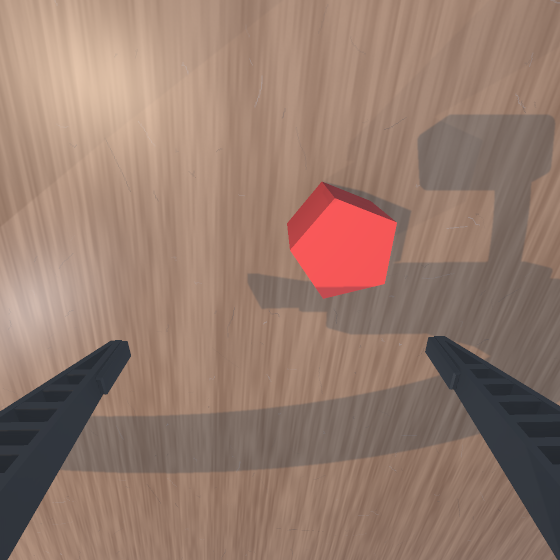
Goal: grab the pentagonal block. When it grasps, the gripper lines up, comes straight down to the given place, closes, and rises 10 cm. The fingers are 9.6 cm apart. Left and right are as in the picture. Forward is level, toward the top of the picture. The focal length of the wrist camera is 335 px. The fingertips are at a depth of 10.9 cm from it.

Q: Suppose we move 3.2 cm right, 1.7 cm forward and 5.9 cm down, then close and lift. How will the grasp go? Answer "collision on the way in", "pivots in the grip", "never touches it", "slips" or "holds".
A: holds

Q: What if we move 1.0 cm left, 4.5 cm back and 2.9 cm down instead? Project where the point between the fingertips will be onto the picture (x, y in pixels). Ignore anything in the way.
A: (257, 388)

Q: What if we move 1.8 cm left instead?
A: (223, 346)
